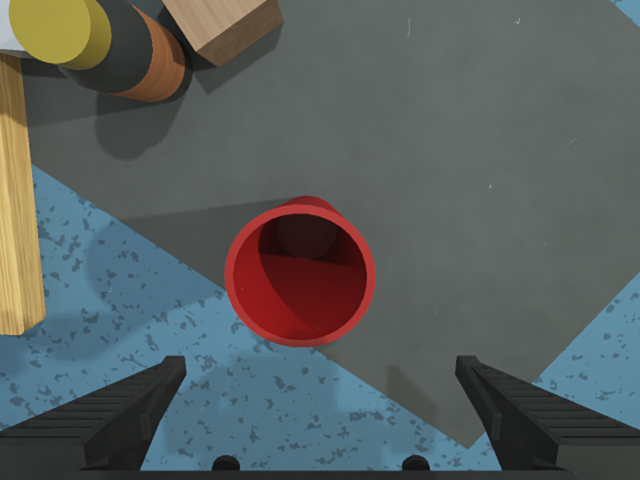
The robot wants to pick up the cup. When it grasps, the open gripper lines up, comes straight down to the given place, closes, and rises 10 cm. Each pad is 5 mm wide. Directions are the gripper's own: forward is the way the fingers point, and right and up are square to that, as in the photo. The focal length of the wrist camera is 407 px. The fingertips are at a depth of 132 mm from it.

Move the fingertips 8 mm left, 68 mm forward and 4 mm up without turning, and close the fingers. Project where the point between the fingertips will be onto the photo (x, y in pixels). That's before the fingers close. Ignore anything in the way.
(304, 281)

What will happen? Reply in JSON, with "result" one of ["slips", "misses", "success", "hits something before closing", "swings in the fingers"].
{"result": "success"}

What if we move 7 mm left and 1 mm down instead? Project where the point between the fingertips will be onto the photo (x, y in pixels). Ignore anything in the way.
(299, 367)

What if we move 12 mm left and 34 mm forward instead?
(290, 319)
